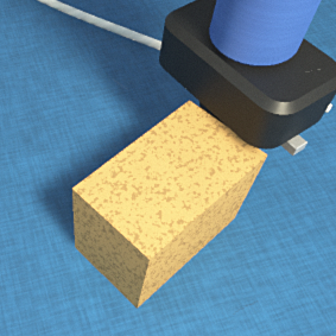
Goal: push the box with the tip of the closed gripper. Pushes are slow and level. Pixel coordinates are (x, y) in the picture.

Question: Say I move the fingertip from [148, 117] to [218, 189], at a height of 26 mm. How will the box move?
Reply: It slides, and turns clockwise by about 50° (seen from above).
